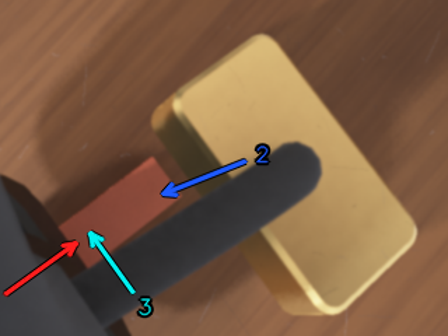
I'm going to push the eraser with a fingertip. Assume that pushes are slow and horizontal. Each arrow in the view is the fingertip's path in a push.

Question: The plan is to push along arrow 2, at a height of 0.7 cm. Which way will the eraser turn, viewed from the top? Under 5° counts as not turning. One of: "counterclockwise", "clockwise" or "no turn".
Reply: no turn
